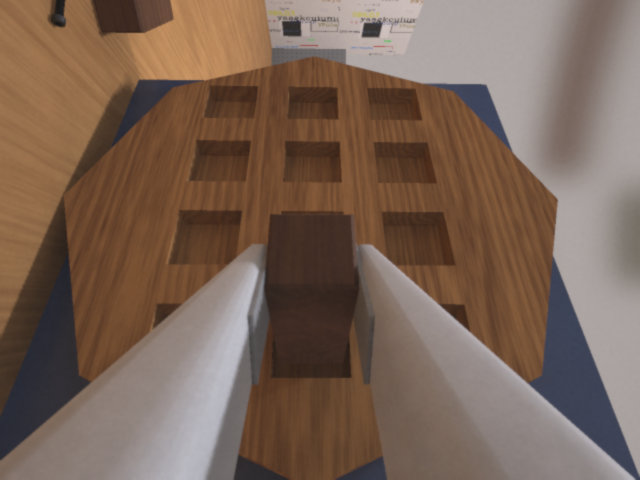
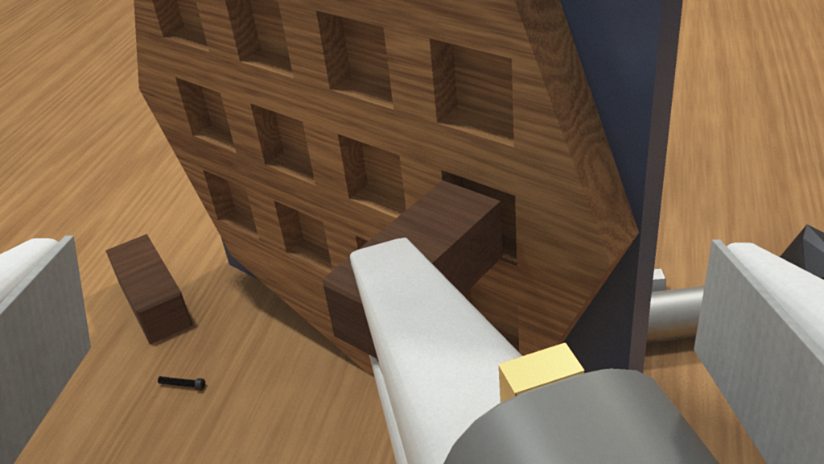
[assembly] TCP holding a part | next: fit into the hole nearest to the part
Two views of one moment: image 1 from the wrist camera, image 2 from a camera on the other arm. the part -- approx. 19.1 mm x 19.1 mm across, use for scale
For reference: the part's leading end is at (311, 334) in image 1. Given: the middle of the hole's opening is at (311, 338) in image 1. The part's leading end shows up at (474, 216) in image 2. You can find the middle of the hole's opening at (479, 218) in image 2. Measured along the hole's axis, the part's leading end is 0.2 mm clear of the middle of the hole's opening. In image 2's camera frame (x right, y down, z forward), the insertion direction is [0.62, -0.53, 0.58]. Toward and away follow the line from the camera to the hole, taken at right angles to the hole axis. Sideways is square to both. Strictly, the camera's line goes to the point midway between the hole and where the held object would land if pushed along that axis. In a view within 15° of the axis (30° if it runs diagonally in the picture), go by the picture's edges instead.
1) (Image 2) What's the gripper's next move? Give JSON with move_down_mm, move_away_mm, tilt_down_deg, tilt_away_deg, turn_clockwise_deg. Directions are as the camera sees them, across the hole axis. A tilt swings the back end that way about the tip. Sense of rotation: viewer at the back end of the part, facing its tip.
{"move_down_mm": 1.2, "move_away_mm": -0.9, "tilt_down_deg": 0, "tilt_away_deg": 0, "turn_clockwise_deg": 0}
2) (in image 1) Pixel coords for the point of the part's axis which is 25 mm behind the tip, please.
(311, 299)
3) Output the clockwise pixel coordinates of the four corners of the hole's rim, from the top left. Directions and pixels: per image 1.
(275, 303), (347, 303), (351, 378), (270, 378)
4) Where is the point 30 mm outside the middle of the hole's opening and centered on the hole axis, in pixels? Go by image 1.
(311, 296)
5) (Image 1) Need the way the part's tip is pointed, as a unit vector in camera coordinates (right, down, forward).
[-0.02, 0.56, 0.83]
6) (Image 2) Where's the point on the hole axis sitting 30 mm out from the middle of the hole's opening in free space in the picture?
(412, 279)
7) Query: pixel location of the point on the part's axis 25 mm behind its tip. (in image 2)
(419, 266)
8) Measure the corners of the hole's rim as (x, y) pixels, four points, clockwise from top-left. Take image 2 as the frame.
(441, 169), (515, 195), (516, 266), (447, 238)
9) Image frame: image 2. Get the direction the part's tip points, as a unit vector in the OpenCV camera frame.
[0.62, -0.53, 0.58]
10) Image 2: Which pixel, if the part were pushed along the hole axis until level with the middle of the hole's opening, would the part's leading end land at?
(474, 216)
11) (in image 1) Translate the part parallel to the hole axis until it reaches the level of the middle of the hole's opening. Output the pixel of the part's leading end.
(311, 334)
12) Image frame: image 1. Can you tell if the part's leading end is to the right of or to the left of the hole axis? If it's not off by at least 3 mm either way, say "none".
none
